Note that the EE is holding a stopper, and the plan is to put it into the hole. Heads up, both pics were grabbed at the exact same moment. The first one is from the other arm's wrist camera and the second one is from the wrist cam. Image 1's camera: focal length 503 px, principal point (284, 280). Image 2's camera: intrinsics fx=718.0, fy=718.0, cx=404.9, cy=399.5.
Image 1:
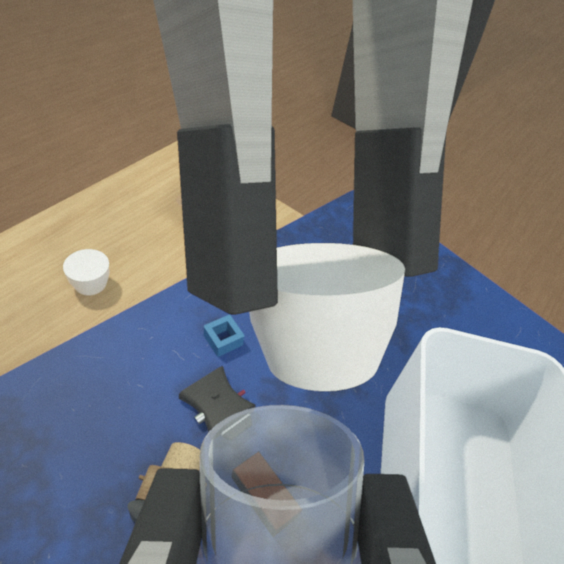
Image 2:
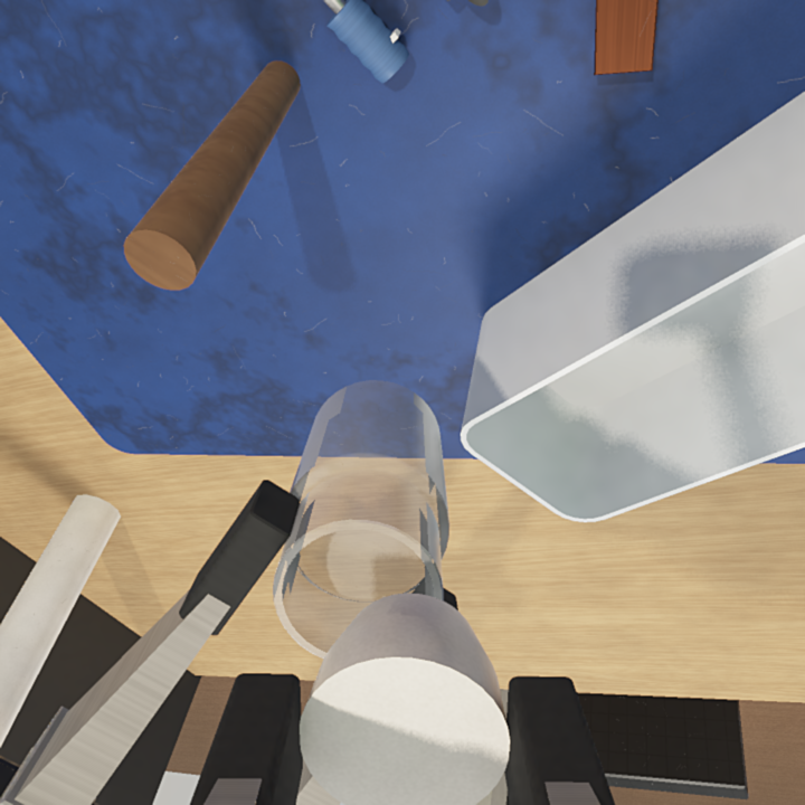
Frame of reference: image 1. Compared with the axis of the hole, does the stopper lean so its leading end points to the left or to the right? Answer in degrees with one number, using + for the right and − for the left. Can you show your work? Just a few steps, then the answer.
Leading end at (322, 360)
20 mm back along its center line: (323, 275)
If it were straight, that would be at (326, 274)
The difference has a component of 3.8 px to the left
At about 4.82 px/mm, that's 3.8 / 4.82 = 0.8 mm
Its tail end leans asin(0.8 / 20) = 2° that way, so its leading end points to the right
So: 2

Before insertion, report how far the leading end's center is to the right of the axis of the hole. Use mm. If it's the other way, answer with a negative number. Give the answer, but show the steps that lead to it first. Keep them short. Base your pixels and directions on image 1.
Leading end at (322, 360), hole at (281, 448)
Gap along the axis ≈ 17.7 mm
Pushed straight in, it lands at (319, 429)
Its miss has a component of 36.3 px to the right
Scale that way ≈ 4.45 px/mm
Offset = 36.3 / 4.45 = 8.2 mm
So: 8.2

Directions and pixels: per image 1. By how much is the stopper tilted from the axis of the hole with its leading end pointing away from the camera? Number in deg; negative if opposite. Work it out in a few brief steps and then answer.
If it were straight, the stopper would be seen about 63° from end-on
It's seen about 61° from end-on
Its tail end leans 63 - 61 = 2° nearer to the camera, so its leading end points further from the camera
So: 2

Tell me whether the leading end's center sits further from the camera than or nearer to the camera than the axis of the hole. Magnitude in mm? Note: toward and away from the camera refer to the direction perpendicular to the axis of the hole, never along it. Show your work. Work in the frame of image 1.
Image 1: leading end at (322, 360), hole at (281, 448)
Image 2: leading end at (411, 648), hole at (358, 596)
Let g be the gap along the axis, d the offset away from image 1's camera, and s the offset to the right in image 1
s ≈ 8.2 mm
In image 1 it looks 18.5 mm out along the axis: 0.81 g + 0.59 d - 0.03 s = 18.5
In image 2 it looks 8.2 mm out along the axis: 0.57 g - 0.71 d + 0.42 s = 8.2
Solving: g = 17.7 mm, d = 7.5 mm
So: Further, 7.5 mm
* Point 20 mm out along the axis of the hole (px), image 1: (283, 365)
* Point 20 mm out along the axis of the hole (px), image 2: (350, 661)
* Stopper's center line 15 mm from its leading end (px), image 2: (406, 709)
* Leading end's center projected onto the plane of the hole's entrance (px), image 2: (411, 592)

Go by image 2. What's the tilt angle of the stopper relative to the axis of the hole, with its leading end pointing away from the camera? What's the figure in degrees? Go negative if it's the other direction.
-1

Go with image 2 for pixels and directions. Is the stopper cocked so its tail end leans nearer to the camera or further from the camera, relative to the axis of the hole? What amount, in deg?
Further, 1°

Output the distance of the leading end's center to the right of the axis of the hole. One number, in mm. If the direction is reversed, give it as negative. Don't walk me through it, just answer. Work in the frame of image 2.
11.0

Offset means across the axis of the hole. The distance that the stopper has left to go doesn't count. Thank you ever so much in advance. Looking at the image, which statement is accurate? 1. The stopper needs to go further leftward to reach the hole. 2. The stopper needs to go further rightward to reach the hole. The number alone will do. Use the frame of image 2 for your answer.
1
